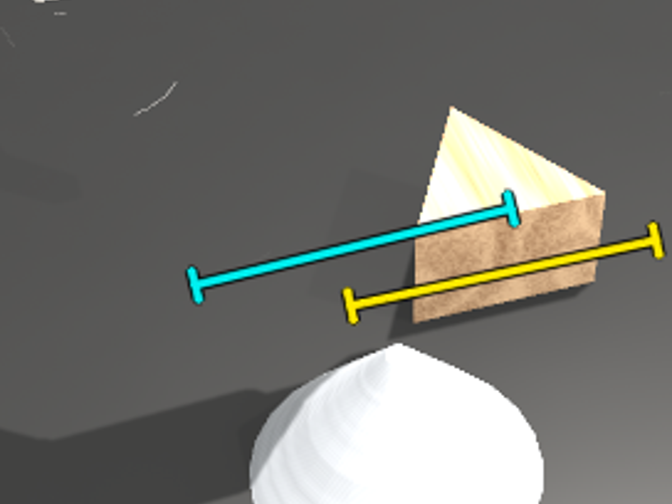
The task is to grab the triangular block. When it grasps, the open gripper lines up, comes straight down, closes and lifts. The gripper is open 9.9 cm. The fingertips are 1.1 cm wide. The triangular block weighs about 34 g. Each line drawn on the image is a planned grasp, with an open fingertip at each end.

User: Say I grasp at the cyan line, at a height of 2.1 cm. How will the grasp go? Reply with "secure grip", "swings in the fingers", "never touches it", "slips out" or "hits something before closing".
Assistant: hits something before closing
